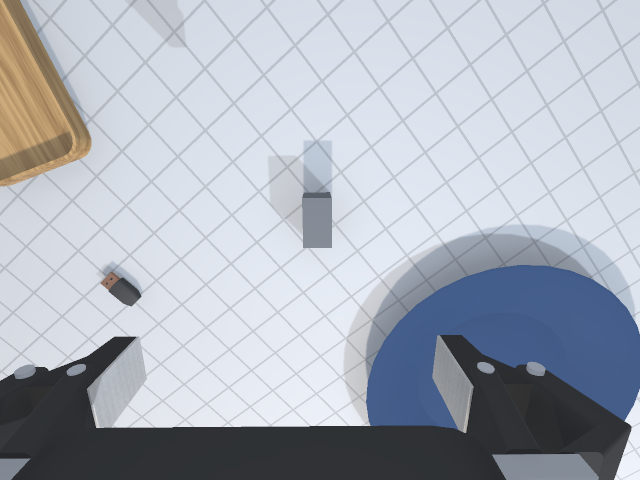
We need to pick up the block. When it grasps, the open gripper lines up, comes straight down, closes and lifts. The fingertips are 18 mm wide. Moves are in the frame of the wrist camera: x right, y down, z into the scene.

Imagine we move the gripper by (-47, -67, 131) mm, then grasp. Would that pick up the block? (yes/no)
no

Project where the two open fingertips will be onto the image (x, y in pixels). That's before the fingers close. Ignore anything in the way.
(176, 210) and (314, 210)

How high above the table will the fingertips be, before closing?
10 mm

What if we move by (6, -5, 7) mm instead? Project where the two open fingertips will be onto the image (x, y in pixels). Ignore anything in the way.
(168, 338) and (442, 337)

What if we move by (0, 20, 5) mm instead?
(151, 405) and (429, 404)

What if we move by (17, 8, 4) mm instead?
(193, 374) and (473, 372)

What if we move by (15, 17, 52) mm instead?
(225, 354) and (426, 353)
